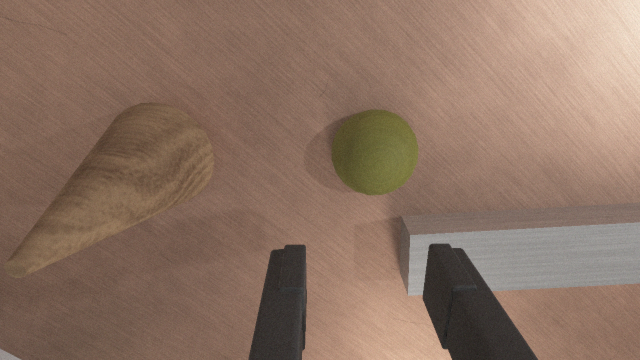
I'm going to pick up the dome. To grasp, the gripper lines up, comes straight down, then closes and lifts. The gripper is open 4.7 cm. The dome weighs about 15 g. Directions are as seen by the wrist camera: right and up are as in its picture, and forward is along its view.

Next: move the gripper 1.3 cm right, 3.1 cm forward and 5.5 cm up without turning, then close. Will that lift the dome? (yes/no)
no

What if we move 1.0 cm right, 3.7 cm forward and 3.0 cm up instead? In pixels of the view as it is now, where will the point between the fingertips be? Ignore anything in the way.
[375, 192]

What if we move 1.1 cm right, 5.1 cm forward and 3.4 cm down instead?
[374, 311]

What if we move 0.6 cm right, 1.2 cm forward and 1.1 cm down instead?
[377, 291]
